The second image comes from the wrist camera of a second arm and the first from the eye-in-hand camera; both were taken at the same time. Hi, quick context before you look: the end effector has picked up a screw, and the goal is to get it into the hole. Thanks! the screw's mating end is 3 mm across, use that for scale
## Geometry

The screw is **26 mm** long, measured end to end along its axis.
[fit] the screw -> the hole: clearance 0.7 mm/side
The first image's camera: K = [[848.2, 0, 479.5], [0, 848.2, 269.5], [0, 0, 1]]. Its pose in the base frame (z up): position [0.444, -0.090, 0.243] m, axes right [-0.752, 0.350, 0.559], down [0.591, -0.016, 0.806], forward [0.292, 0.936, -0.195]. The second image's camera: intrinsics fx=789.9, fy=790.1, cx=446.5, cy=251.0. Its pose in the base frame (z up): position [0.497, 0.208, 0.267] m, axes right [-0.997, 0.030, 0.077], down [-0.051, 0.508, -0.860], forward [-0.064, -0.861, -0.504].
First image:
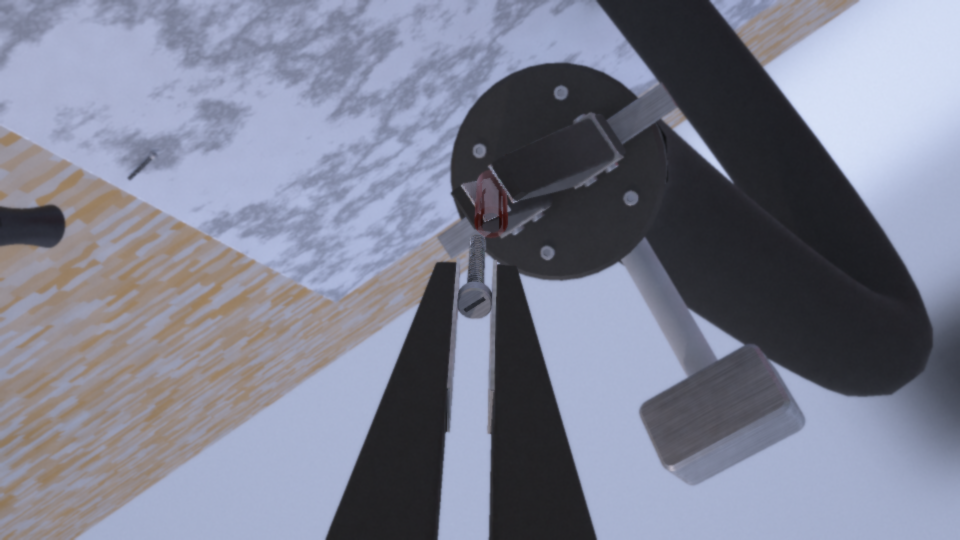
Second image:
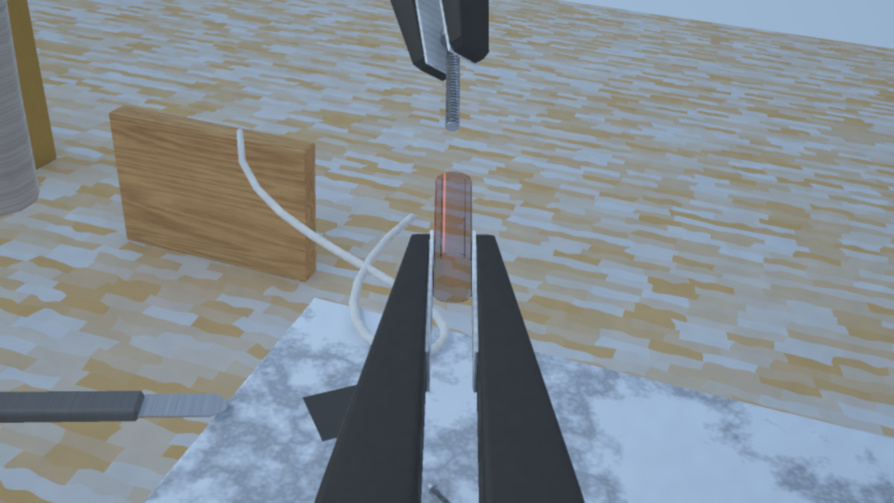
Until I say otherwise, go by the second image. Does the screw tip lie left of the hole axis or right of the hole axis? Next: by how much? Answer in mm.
0 mm

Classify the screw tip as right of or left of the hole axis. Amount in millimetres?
0 mm

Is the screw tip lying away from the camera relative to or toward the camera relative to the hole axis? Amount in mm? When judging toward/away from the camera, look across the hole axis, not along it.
Away, 4 mm
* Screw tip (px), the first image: [477, 240]
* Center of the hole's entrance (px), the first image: [491, 223]
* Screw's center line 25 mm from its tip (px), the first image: [474, 301]
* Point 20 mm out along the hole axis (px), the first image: [490, 264]
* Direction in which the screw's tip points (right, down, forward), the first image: [0.02, -0.43, 0.90]
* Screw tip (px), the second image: [452, 127]
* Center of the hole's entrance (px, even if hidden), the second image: [453, 180]
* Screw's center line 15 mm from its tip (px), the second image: [453, 70]
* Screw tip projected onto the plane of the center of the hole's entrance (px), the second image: [451, 190]
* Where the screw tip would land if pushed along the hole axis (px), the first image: [479, 210]

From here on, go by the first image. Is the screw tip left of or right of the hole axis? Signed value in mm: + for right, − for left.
-3

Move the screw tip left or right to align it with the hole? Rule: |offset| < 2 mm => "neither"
Right

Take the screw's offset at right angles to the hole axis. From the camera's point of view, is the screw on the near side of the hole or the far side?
The near side.

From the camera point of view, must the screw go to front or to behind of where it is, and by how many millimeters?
To behind, 3 mm
